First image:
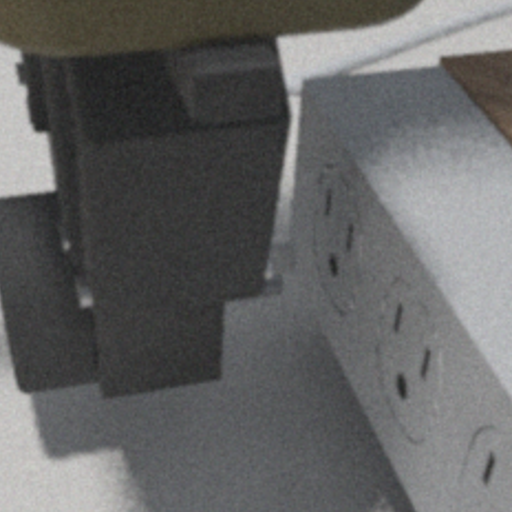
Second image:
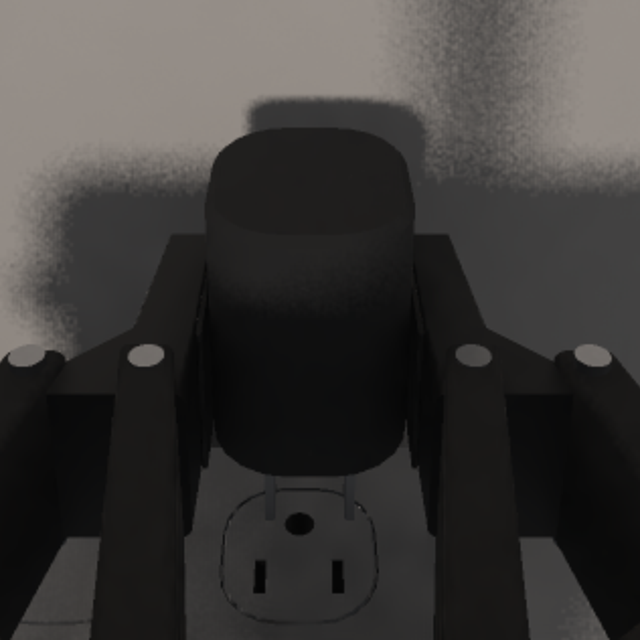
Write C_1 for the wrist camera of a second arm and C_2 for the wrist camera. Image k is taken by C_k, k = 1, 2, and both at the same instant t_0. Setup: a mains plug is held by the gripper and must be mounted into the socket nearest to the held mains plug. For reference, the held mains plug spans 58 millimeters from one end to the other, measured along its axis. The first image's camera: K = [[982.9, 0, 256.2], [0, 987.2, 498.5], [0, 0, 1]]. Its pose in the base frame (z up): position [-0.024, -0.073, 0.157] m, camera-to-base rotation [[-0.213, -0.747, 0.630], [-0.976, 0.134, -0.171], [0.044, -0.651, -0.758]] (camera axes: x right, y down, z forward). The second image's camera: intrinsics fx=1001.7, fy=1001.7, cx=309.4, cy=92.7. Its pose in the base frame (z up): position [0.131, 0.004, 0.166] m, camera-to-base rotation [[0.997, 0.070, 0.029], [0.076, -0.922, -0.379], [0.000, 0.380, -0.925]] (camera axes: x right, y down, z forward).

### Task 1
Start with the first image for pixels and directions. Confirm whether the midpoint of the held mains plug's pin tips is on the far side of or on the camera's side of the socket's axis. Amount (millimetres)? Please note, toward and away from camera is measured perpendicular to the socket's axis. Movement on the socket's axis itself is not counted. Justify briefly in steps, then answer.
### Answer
The first image: tip at x=282, y=259, socket at x=336, y=241
The second image: tip at x=309, y=483, socket at x=299, y=551
Let g be the gap along the axis, d the offset away from the first image's camera, and s the offset downward in the first image
s ≈ 2.1 mm
In the first image it looks 11.4 mm out along the axis: 0.94 g + 0.33 d = 11.4
In the second image it looks 1.8 mm across the axis (right is positive): 0.81 d - 0.59 s = 1.8
Solving: g = 10.8 mm, d = 3.8 mm
So: 3.8 mm to the far side
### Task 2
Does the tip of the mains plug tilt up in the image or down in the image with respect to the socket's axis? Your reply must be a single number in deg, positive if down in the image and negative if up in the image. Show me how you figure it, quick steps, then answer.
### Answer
Tip at x=282, y=259
50 mm back along its center line: x=40, y=294
If it were straight, that would be at x=40, y=294
The difference has a component of 0.0 px up in the image
At about 5.26 px/mm, that's 0.0 / 5.26 = 0.0 mm
Its tail end leans asin(0.0 / 50) = 0° that way
So: 0
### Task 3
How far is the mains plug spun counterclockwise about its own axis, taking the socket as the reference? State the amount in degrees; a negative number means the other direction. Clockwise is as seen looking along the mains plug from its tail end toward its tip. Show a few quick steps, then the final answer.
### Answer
Across its tip, its midline runs from x=280, y=291 to x=285, y=225
Matched to the socket, that would run from x=280, y=291 to x=285, y=225
So it's rolled about 0°
So: 0
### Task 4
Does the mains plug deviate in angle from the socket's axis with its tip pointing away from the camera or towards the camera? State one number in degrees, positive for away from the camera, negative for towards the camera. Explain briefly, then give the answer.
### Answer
If it were straight, the mains plug would be seen about 74° from end-on
It's seen about 74° from end-on
Its tail end leans 74 - 74 = 0°
So: 0
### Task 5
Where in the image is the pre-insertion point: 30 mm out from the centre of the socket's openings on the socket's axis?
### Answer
x=194, y=261
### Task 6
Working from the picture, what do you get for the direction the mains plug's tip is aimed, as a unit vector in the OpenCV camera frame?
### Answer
[0.96, -0.19, 0.22]
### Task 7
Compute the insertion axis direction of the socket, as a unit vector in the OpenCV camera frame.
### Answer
[0.96, -0.19, 0.22]
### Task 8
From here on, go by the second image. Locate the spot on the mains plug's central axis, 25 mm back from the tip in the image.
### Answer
x=309, y=361
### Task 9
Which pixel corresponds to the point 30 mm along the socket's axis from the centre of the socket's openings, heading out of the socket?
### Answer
x=298, y=407
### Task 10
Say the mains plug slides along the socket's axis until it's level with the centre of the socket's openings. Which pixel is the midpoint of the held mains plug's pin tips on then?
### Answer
x=309, y=532
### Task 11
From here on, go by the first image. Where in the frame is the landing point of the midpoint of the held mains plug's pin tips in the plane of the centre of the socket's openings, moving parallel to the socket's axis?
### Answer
x=331, y=252
